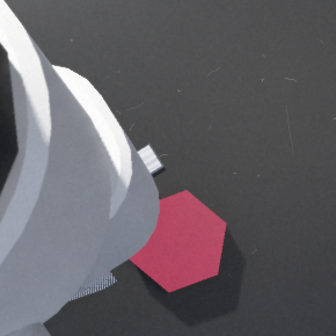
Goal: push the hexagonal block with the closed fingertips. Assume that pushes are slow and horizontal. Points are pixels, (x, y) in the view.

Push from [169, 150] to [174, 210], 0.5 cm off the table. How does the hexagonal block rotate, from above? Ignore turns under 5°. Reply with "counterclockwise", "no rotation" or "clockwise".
no rotation

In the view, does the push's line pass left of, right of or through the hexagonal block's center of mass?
Through it

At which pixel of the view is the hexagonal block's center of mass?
[177, 240]

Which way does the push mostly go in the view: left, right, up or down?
down
